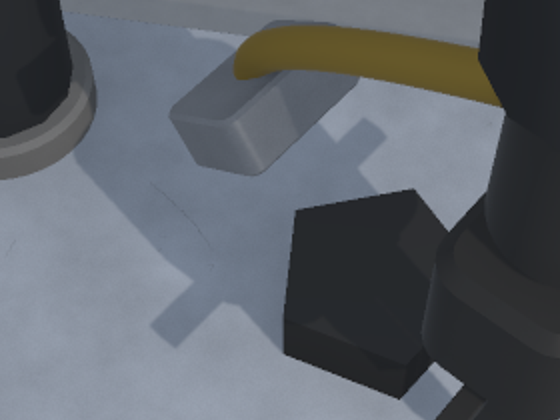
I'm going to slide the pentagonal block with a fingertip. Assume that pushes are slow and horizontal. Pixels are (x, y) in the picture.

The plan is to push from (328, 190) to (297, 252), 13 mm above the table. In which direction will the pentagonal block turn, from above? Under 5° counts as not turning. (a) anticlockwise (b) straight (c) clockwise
a
